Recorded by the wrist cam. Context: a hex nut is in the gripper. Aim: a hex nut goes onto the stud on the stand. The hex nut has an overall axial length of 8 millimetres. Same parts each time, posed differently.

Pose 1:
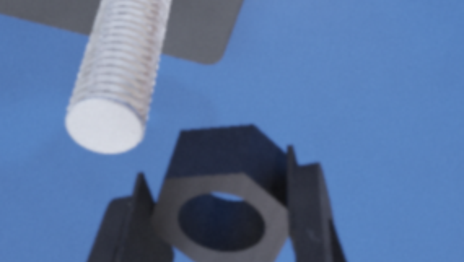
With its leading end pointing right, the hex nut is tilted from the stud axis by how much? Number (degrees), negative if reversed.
6
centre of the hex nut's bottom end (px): (232, 171)
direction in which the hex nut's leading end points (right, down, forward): [0.09, -0.61, 0.79]

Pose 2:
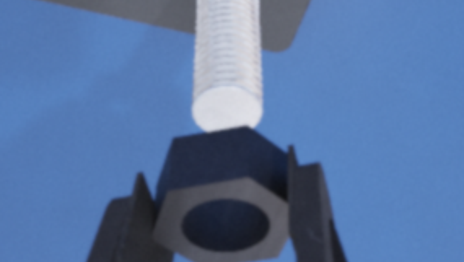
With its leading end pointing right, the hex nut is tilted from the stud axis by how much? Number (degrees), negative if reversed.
0
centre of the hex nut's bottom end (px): (226, 171)
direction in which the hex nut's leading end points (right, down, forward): [-0.05, -0.66, 0.75]

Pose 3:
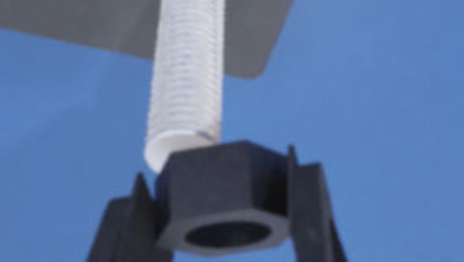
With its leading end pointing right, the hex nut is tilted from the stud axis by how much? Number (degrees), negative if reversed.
-4
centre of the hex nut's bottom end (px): (224, 169)
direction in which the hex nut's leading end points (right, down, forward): [-0.10, -0.86, 0.50]

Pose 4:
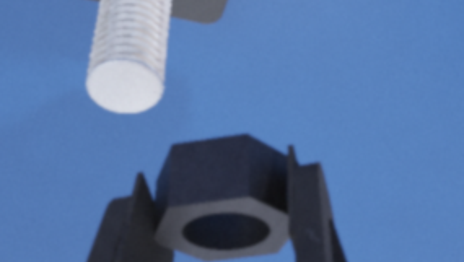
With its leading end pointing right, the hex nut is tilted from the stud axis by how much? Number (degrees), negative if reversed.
-1
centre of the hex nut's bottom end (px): (226, 169)
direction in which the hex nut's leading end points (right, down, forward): [-0.05, -0.79, 0.61]

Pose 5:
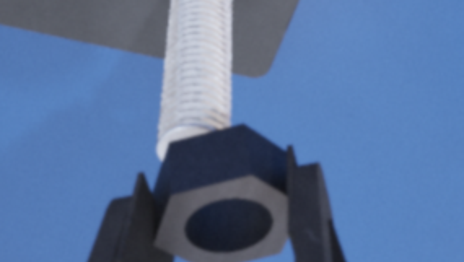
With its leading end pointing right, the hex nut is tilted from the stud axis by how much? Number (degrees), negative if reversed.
-6
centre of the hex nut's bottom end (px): (222, 171)
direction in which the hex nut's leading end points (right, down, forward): [-0.16, -0.65, 0.74]

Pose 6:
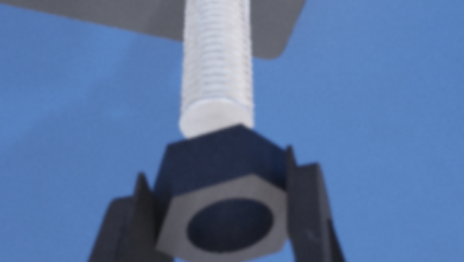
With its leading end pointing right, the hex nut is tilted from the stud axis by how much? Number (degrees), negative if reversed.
-8
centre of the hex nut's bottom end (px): (220, 172)
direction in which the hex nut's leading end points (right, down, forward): [-0.21, -0.65, 0.73]

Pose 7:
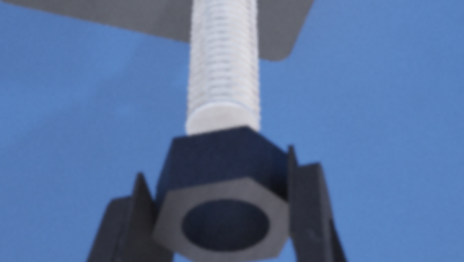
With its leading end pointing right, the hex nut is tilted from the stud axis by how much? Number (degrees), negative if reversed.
0
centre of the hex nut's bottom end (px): (226, 171)
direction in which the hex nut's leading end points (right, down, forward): [-0.05, -0.66, 0.75]
